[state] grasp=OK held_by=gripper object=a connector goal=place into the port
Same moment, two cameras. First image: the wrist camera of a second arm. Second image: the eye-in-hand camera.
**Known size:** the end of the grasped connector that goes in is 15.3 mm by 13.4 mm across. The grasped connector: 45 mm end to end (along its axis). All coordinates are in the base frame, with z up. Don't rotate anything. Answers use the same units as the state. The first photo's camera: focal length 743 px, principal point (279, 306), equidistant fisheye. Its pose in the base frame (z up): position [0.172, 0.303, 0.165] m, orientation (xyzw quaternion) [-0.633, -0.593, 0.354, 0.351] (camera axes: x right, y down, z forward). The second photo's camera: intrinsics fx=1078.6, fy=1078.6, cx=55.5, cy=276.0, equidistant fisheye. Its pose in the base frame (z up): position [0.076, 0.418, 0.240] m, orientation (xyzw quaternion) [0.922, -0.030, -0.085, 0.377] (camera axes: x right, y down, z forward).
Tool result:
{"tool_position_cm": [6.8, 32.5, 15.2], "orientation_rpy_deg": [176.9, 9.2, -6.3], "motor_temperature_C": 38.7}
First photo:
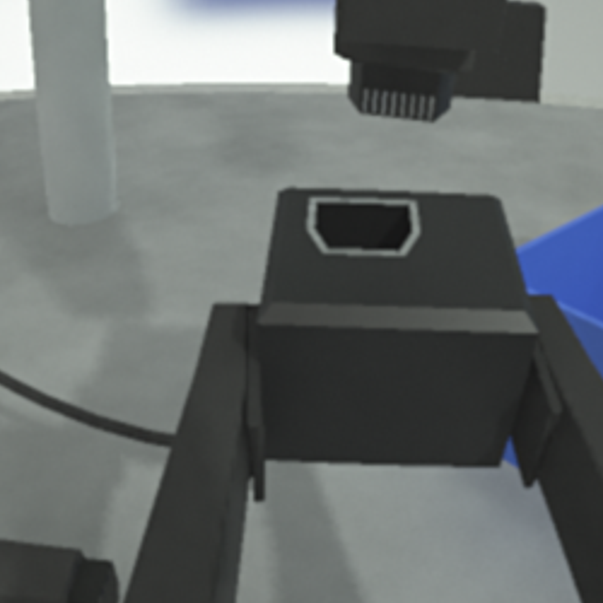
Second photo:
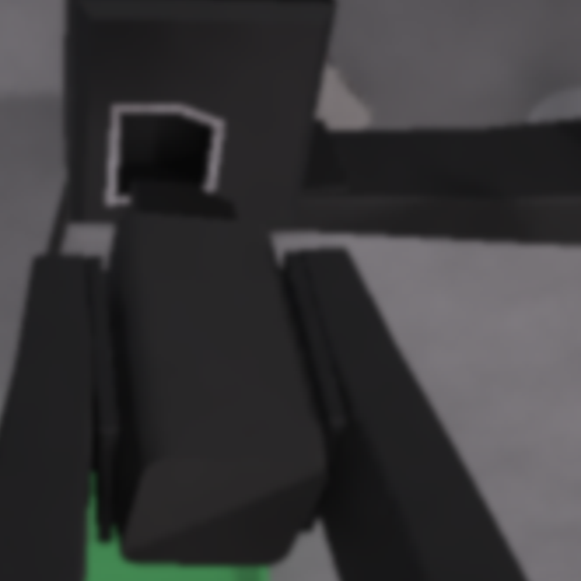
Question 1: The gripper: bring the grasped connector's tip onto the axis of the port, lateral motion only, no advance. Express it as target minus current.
[0.1, -0.5, 0.0]
